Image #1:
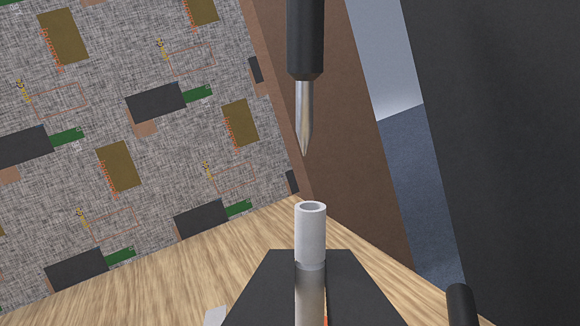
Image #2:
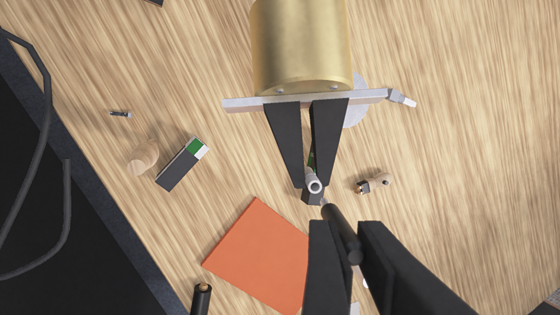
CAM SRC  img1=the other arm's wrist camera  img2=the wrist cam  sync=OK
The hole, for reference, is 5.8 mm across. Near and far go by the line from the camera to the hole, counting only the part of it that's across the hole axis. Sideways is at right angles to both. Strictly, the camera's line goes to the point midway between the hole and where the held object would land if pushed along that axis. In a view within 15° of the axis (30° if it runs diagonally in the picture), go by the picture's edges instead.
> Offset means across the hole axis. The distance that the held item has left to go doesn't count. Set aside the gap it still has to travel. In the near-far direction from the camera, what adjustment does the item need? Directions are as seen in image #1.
Move it nearer the camera.
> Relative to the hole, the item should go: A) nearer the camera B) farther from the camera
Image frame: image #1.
A
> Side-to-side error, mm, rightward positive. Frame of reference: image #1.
-1.7 mm
